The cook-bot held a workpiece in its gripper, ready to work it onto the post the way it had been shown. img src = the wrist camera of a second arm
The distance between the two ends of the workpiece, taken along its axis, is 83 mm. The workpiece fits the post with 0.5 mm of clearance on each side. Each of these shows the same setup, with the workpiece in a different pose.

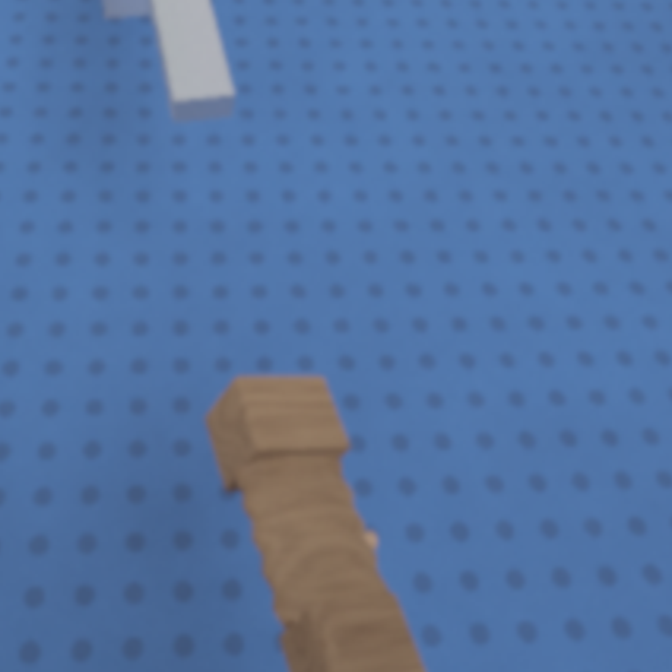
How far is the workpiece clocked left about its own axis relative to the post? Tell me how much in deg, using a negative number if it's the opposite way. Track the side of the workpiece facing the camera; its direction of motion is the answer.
-24.3
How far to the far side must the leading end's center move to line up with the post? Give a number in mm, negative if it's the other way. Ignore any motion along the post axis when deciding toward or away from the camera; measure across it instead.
-4.6
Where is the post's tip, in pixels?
(203, 108)

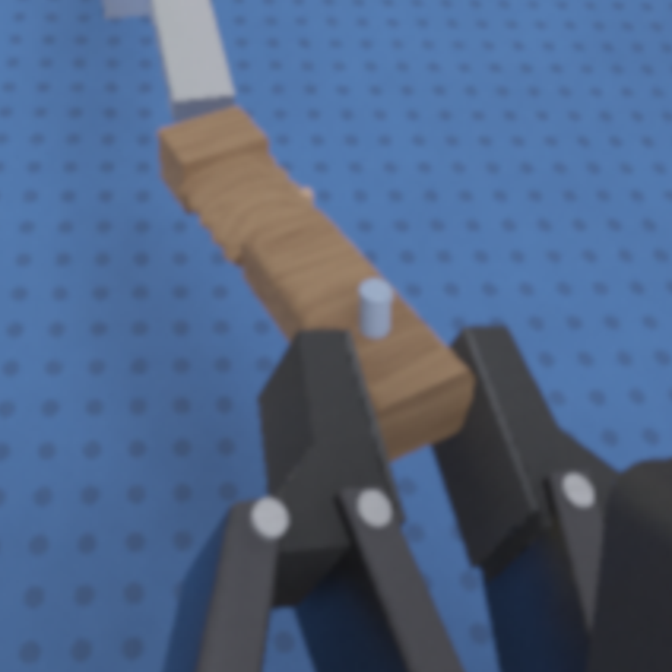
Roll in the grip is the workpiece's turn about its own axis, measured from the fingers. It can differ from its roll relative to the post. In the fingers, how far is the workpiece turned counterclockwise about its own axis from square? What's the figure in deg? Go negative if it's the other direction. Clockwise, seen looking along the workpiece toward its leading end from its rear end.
15.5
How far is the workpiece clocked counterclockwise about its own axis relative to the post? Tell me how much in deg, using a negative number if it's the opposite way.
0.2
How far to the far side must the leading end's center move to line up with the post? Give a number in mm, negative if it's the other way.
-1.0
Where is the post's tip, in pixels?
(203, 108)

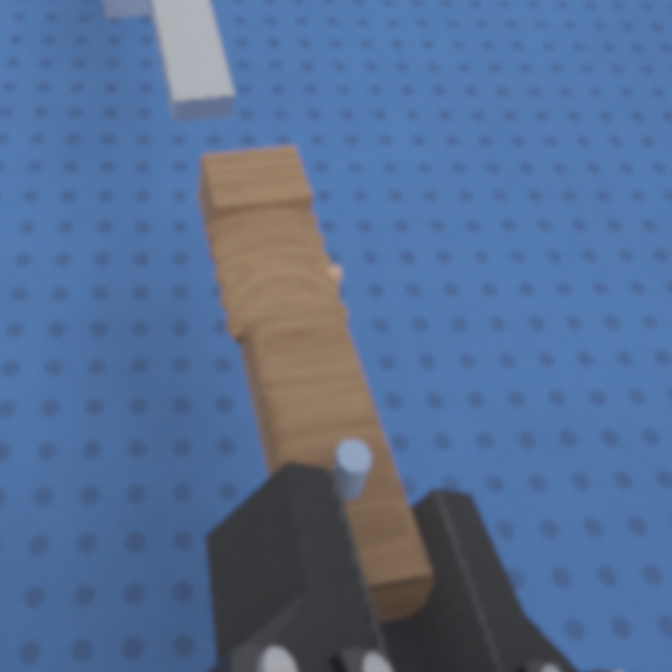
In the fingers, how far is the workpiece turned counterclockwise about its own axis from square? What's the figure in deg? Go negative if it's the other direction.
30.8
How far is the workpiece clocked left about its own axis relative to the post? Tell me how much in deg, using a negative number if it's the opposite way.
-1.9
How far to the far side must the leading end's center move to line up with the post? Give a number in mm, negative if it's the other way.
6.4
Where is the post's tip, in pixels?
(203, 108)

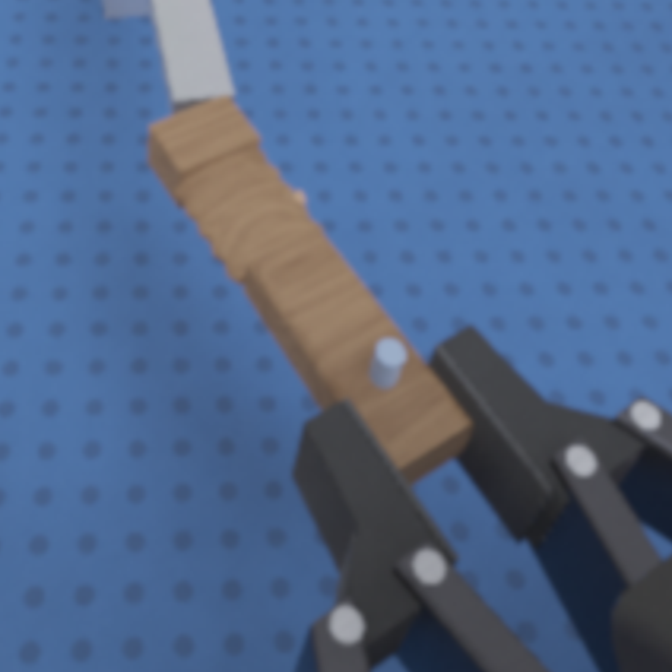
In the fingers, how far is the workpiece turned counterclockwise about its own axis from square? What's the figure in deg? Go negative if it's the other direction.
0.0
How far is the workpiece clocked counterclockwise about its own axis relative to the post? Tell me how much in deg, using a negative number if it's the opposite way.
0.0
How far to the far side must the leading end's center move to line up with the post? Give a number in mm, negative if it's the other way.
1.2
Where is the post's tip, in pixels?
(203, 108)

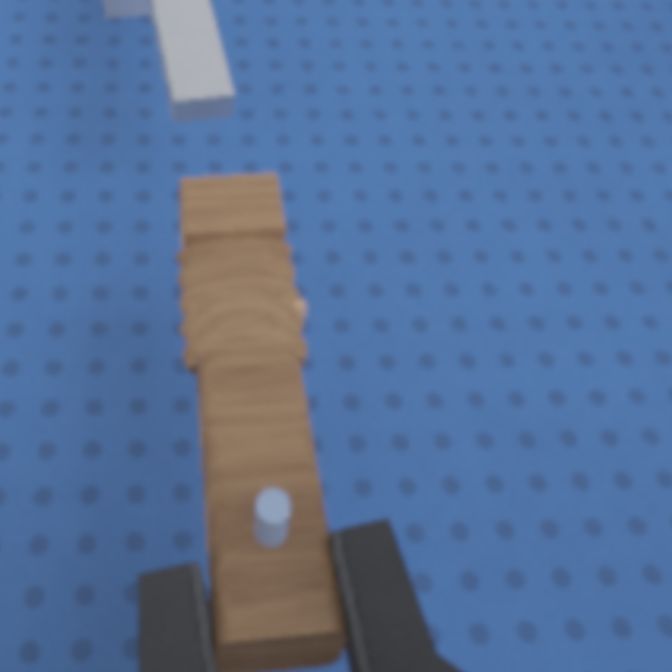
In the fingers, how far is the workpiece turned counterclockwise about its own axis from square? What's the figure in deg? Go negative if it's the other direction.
-6.1
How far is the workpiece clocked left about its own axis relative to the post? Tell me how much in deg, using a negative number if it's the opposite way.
1.4
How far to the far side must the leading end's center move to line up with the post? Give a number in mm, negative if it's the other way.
3.1
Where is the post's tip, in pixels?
(203, 108)

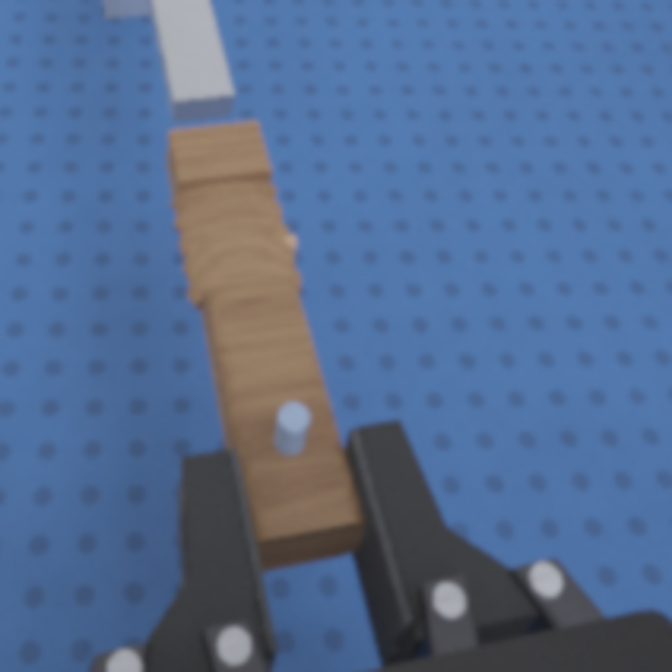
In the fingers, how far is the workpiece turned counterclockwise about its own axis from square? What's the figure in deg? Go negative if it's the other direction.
0.0
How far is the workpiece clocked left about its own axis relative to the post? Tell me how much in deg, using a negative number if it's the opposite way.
0.0
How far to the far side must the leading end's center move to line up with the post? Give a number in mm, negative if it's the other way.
0.0
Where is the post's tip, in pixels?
(203, 108)

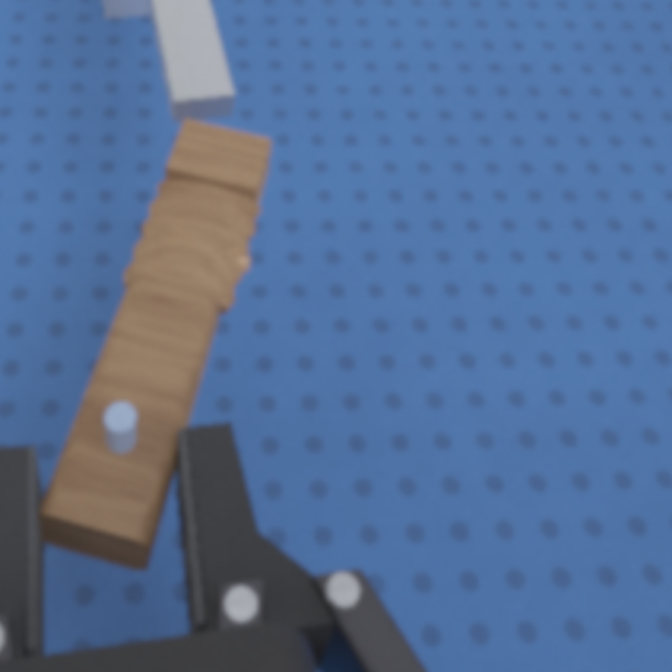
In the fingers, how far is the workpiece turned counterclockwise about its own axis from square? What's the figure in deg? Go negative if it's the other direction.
0.3
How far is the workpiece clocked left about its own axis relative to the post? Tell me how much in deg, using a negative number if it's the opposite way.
0.7
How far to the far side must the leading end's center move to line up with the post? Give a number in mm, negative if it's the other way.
-2.2
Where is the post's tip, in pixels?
(203, 108)

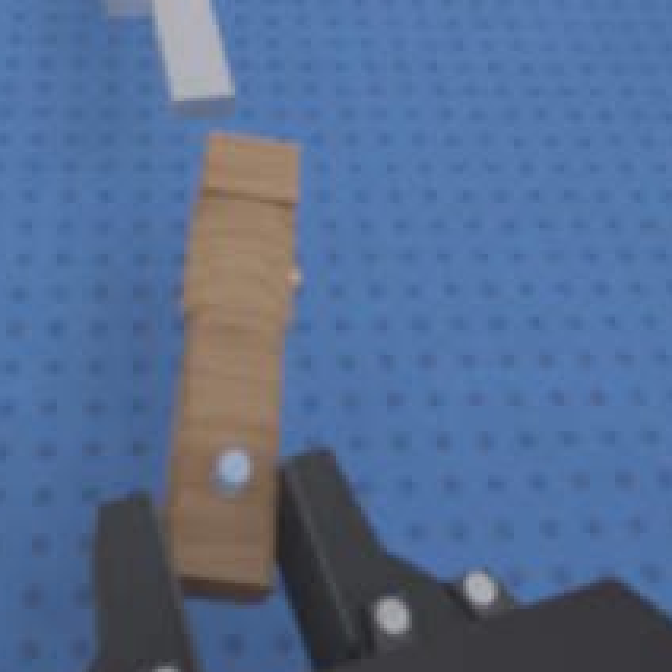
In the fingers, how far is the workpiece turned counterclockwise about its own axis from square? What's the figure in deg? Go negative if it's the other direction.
2.1
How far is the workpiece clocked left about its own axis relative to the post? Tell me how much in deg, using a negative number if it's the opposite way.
-6.1
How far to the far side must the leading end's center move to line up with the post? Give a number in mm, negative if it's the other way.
-1.4
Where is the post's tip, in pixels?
(203, 108)
